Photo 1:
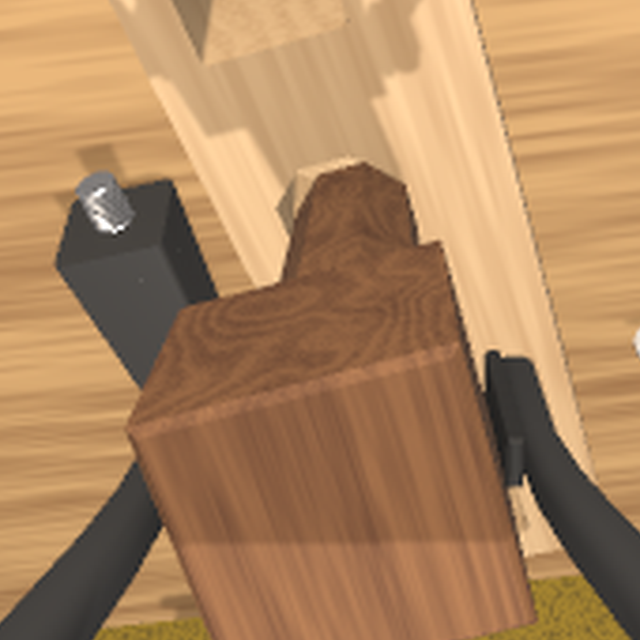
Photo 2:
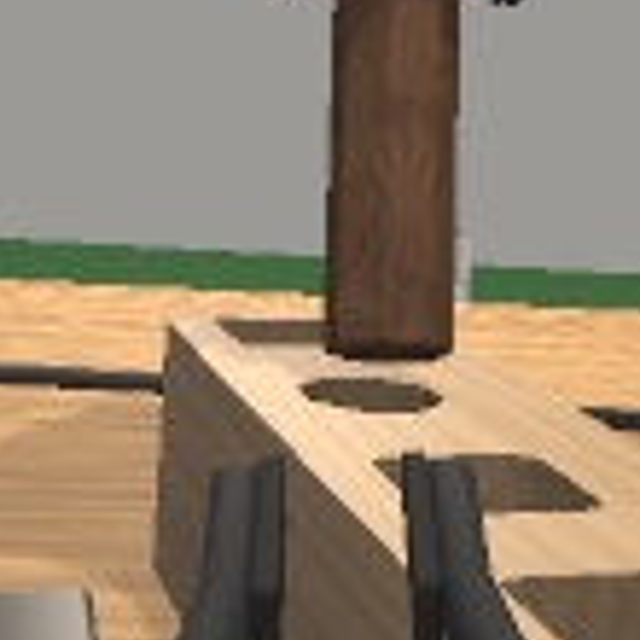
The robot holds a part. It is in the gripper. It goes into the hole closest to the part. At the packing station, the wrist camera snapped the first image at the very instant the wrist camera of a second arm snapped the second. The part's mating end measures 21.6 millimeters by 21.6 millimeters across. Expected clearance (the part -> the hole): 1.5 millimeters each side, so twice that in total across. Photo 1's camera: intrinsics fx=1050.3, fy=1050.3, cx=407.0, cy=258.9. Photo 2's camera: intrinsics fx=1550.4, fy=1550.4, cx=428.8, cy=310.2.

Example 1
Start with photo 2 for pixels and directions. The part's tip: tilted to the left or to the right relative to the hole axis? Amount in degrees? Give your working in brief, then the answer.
Tip at (387, 355)
50 mm back along its center line: (394, 84)
If it were straight, that would be at (411, 70)
The difference has a component of 15.5 px to the left
At about 5.66 px/mm, that's 15.5 / 5.66 = 2.7 mm
Its rear end leans asin(2.7 / 50) = 3° that way, so its tip points to the right
Final answer: 3° right
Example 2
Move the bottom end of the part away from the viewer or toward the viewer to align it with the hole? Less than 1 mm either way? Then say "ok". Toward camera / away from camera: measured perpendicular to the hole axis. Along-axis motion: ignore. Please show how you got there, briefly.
Photo 2: tip at (387, 355), hole at (370, 394)
Photo 1: tip at (357, 219), hole at (343, 211)
Let g be the gap along the axis, d the offset away from photo 2's camera, and s the offset to the right in photo 2
s ≈ 2.5 mm
In photo 2 it looks 7.0 mm out along the axis: 0.97 g + 0.23 d = 7.0
In photo 1 it looks 1.5 mm out along the axis: 0.61 g - 0.79 d + 0.04 s = 1.5
Solving: g = 6.5 mm, d = 3.2 mm
Final answer: Toward
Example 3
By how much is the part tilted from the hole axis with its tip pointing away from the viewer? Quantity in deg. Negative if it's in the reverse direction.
-21
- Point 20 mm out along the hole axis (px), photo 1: (344, 278)
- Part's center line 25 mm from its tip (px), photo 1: (354, 262)
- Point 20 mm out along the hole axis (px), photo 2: (379, 281)
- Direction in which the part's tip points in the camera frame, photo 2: [-0.02, 0.98, -0.18]
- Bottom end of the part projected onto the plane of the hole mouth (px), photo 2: (384, 391)
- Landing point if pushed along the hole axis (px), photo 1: (356, 199)
